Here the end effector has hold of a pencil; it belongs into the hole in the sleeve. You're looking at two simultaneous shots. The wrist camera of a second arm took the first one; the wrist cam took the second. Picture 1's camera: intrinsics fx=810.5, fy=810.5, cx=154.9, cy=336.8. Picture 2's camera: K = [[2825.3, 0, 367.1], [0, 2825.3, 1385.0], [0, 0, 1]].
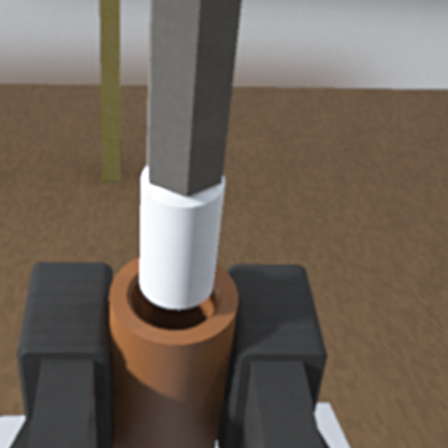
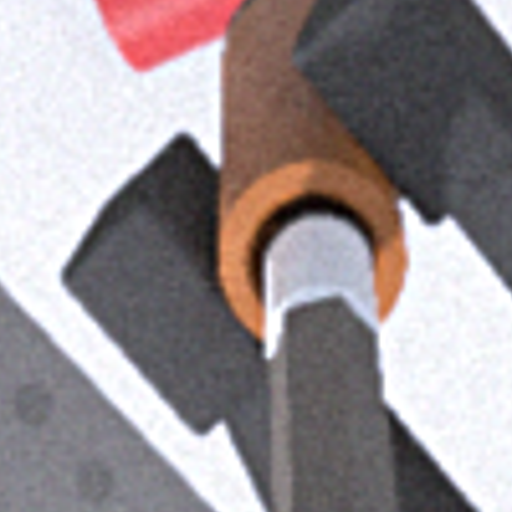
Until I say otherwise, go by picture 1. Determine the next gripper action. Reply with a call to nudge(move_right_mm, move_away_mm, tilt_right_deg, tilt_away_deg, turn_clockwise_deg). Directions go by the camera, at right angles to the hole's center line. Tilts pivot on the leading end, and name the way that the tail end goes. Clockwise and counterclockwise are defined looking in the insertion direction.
nudge(-0.2, 0.2, 0, 0, 0)
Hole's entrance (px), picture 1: [173, 295]
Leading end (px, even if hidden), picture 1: [176, 288]
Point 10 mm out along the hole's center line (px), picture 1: [178, 219]
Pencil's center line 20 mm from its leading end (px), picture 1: [187, 115]
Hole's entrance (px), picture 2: [314, 260]
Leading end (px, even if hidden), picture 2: [318, 266]
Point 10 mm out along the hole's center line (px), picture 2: [317, 314]
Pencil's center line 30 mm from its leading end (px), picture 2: [330, 445]
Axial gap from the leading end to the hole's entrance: 1.1 mm
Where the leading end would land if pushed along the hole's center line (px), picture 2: [318, 260]
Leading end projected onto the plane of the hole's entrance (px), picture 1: [175, 296]
